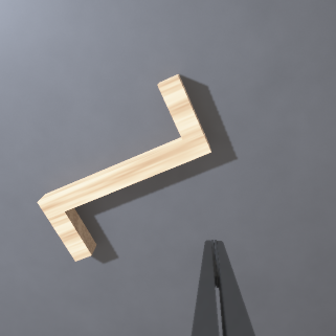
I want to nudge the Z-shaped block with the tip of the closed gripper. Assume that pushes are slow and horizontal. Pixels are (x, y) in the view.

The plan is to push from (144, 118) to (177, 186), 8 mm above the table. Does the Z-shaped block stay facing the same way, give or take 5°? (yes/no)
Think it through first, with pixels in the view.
In the view, it goes mostly down.
The center of mass is at (123, 174).
The push's line passes right of the center of mass.
Pushing down, right of the center of mass, turns it clockwise.
Answer: no
